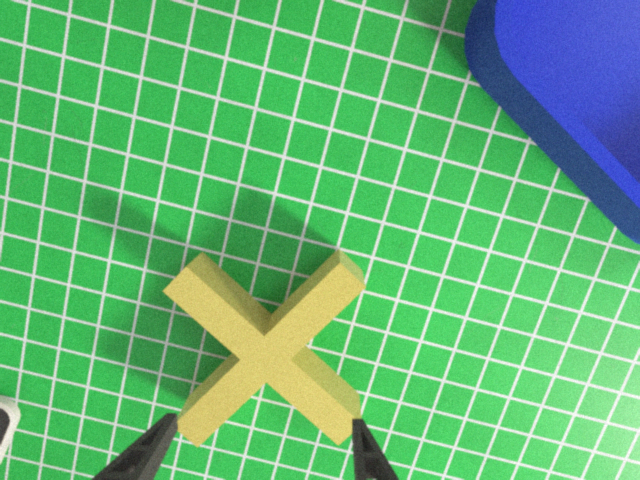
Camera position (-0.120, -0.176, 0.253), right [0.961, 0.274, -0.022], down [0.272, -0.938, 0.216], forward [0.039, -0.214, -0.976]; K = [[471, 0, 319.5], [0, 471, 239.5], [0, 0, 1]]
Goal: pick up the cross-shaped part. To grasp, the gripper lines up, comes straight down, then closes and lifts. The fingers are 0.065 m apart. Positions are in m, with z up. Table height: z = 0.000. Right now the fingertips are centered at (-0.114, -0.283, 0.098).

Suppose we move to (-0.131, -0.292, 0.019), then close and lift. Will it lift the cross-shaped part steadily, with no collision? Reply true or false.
true
